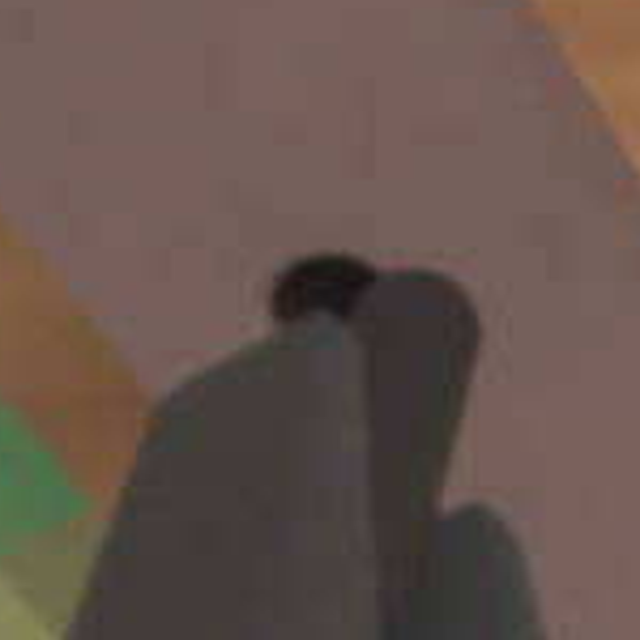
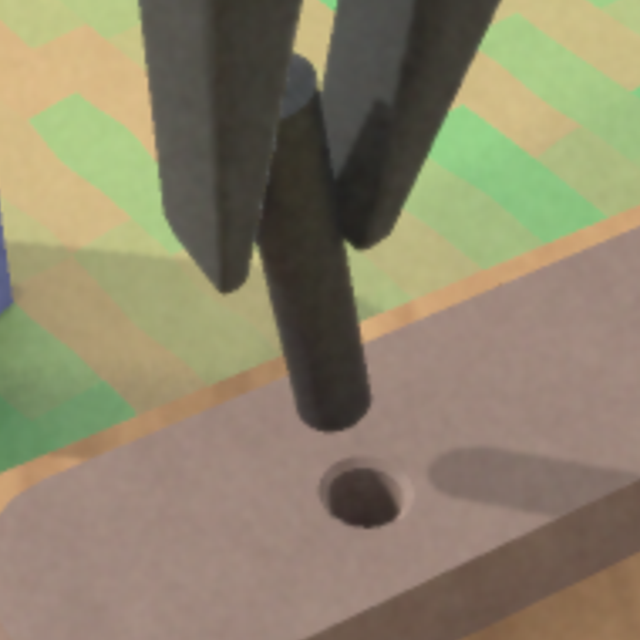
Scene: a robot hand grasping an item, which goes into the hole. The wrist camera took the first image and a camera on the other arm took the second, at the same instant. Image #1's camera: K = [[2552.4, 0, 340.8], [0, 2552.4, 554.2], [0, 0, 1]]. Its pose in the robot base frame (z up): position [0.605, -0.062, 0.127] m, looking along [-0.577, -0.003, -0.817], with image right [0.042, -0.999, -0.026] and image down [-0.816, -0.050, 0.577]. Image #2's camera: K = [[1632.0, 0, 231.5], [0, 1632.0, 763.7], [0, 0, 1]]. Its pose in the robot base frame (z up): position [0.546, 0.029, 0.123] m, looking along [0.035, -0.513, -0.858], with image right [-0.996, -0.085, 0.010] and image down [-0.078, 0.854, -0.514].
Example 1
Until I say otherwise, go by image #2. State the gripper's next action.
Swing the item's tail end 10.3° right and 7.2° away from the camera, pivoting on its leading end. Move the item 3.4 mm right and 3.8 mm toward the camera. Then push it straight in.
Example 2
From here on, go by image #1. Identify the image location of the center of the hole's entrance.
(333, 320)
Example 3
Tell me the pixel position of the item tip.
(415, 331)
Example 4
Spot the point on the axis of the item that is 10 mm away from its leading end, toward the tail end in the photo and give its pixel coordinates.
(390, 408)
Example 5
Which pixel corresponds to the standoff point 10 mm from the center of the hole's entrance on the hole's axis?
(327, 429)
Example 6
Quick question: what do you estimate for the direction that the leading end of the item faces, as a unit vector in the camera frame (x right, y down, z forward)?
[0.13, -0.41, 0.90]
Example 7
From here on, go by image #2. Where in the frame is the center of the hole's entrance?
(366, 492)
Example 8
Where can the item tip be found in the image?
(333, 400)
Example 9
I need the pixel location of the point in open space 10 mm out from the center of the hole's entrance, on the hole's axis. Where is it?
(376, 407)
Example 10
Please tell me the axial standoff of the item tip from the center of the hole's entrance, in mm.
6.4
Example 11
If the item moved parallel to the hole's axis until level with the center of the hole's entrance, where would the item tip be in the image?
(328, 454)
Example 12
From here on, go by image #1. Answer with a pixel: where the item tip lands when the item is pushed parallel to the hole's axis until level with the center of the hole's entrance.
(415, 265)
